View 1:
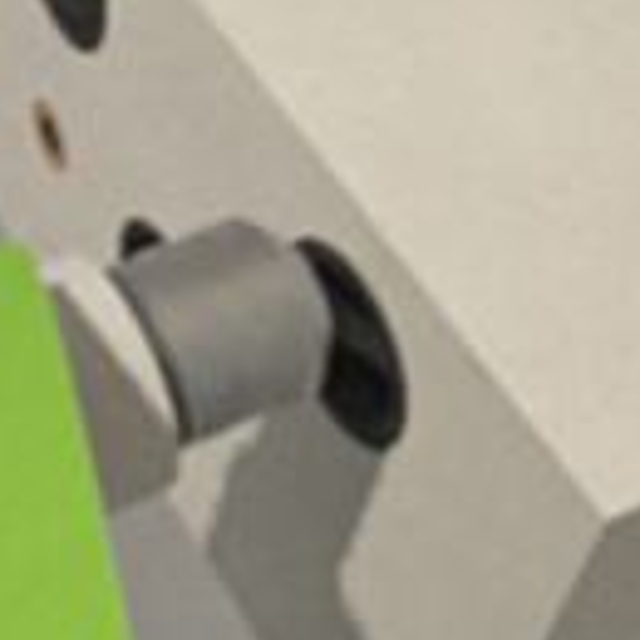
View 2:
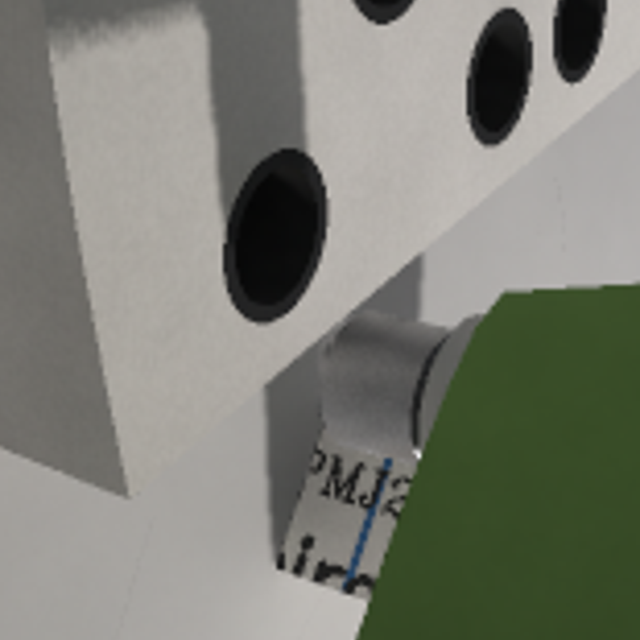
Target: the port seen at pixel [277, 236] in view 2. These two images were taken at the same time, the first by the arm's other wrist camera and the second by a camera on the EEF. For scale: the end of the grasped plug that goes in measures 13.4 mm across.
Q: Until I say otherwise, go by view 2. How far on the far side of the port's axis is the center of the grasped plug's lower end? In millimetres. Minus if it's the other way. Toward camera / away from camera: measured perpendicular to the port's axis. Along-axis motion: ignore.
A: 5.7
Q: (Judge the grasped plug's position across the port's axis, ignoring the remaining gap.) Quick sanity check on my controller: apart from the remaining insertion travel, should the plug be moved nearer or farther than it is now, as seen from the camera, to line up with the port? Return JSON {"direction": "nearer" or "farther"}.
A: {"direction": "nearer"}
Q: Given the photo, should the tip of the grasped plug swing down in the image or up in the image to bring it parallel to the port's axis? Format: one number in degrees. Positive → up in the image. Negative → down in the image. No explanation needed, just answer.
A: 2
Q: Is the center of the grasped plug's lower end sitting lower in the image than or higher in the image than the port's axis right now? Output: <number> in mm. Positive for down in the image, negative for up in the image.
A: 11.4
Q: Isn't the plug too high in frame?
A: No
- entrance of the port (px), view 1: (341, 343)
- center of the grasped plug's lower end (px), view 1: (292, 295)
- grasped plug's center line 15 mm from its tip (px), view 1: (102, 376)
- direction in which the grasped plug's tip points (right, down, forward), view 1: [0.91, -0.35, 0.23]
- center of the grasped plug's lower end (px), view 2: (343, 375)
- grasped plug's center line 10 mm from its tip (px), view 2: (430, 396)
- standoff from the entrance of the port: 7.7 mm
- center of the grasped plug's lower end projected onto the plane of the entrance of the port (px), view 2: (279, 356)
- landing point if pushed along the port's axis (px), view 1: (386, 259)
